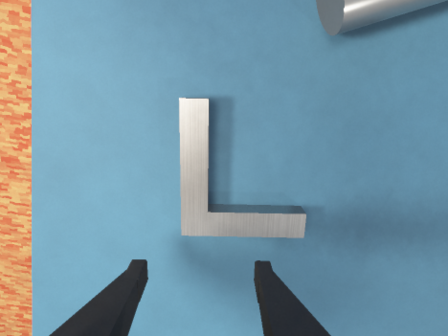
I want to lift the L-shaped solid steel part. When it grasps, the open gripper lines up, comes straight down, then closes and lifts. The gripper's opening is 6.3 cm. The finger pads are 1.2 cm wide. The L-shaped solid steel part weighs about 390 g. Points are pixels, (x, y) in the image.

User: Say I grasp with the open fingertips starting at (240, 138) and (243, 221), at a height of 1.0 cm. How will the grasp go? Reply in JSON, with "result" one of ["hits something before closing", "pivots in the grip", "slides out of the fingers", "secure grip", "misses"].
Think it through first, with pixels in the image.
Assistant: Way in: a finger hits the L-shaped solid steel part at (234, 226).
Answer: {"result": "hits something before closing"}
